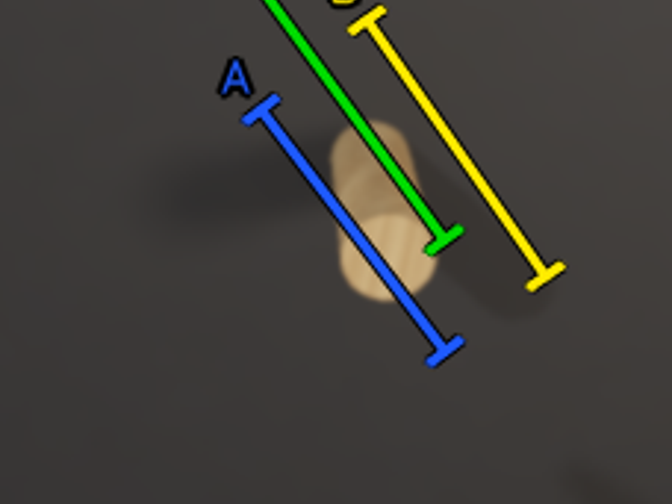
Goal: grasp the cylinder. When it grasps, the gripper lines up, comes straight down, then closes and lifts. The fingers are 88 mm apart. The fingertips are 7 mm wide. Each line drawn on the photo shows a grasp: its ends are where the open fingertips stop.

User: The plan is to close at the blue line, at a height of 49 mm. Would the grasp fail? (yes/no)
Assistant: no
